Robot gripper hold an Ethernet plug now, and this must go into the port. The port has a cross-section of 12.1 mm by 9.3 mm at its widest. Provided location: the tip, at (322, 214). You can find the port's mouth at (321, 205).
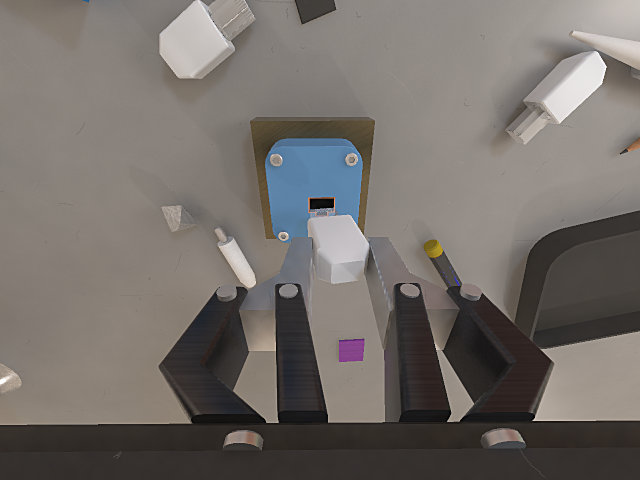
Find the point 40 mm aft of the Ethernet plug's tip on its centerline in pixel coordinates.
(345, 267)
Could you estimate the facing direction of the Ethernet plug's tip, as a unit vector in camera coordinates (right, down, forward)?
[-0.19, -0.53, 0.83]
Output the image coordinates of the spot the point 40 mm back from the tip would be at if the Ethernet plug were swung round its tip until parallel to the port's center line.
(327, 267)
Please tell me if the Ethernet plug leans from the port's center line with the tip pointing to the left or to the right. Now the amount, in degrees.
left, 8.7°
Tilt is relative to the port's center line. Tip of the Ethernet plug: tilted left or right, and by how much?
Left by 8.7°
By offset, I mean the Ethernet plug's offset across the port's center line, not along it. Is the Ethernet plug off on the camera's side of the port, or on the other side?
the other side
